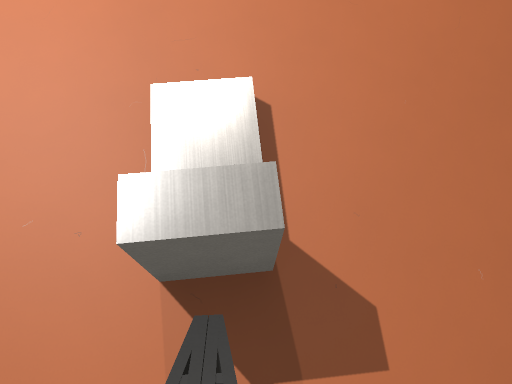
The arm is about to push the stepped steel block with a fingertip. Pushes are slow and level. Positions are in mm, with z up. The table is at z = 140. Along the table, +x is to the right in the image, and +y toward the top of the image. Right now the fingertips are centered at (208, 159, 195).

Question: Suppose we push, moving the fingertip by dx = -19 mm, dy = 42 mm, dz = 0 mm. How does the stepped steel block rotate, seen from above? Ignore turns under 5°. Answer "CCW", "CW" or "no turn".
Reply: CW

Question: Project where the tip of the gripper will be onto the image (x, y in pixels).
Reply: (153, 188)

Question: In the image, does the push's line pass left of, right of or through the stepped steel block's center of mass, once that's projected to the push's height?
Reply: Left of it
